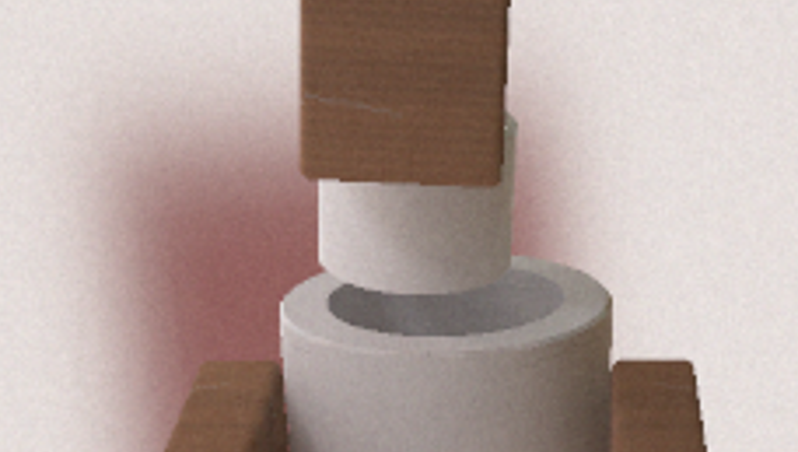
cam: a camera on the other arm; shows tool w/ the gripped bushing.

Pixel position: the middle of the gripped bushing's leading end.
[415, 257]
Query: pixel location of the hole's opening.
[446, 297]
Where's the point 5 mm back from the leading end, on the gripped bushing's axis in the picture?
[416, 209]
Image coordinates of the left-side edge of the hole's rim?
[326, 302]
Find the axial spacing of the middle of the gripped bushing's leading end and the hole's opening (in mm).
4.2 mm
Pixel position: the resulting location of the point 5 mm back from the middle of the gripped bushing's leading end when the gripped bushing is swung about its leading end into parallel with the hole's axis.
[413, 207]
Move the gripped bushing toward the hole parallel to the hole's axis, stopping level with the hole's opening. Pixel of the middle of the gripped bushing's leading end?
[417, 298]
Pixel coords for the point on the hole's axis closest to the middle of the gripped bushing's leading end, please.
[444, 257]
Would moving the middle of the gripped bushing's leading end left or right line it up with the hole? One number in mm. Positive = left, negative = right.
-2.8
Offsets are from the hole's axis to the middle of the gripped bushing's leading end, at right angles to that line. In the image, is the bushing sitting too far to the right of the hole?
No
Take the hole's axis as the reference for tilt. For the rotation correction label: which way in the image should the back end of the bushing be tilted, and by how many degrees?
Left, 4°
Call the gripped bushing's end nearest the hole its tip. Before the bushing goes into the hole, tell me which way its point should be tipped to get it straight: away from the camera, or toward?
Toward
